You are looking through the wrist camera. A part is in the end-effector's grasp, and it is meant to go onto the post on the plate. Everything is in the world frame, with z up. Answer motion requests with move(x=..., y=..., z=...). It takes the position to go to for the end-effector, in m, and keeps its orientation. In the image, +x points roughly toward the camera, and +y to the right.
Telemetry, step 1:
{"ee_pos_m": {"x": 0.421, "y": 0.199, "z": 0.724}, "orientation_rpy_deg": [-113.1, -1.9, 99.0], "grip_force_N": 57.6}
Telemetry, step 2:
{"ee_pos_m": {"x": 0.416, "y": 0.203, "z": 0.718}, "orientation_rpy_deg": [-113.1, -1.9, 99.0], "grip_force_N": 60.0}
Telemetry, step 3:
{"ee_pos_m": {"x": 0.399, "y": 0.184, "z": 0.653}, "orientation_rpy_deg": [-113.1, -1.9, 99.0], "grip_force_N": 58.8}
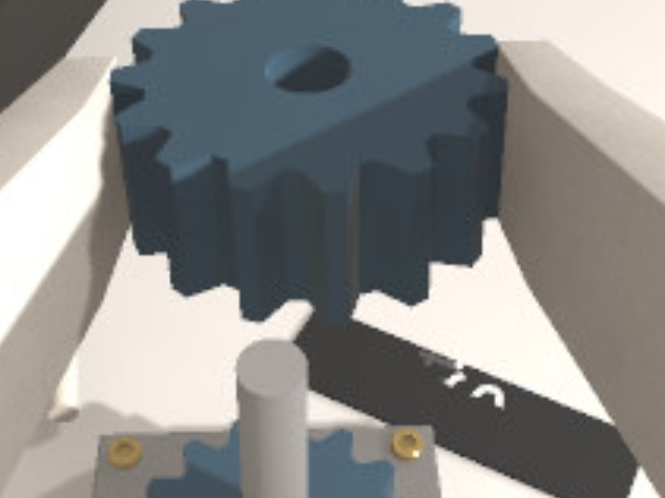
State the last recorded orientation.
[-113.1, -1.9, 99.0]
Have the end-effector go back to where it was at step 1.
move(x=0.421, y=0.199, z=0.724)
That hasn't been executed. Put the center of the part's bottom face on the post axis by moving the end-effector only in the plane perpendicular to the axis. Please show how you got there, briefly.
Now at {"x": 0.399, "y": 0.184, "z": 0.653}
Move by {"x": 0.007, "y": -0.005, "z": 0.000}
x: 0.399 + 0.007 = 0.406
y: 0.184 - 0.005 = 0.179
z: 0.653 + 0.000 = 0.653
Answer: move(x=0.406, y=0.179, z=0.653)
